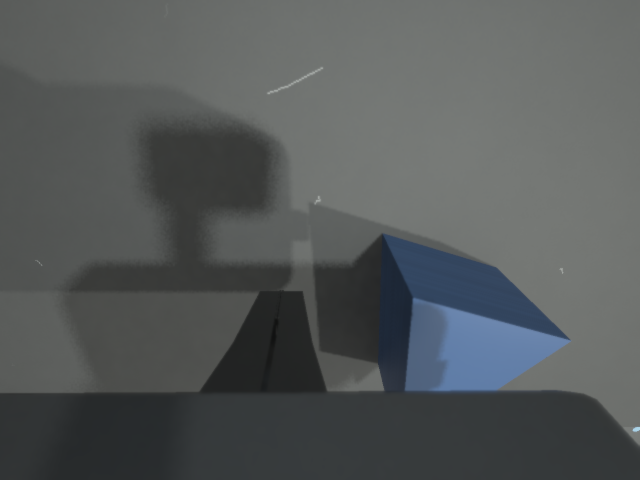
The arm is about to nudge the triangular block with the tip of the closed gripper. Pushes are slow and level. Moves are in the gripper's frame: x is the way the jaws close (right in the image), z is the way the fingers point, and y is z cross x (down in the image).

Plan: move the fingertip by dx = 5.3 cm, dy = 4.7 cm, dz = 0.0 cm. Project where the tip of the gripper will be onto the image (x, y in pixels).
(416, 397)

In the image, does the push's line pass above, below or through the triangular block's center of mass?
Below it

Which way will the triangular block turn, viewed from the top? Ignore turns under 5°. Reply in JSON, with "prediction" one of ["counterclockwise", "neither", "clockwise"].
{"prediction": "counterclockwise"}
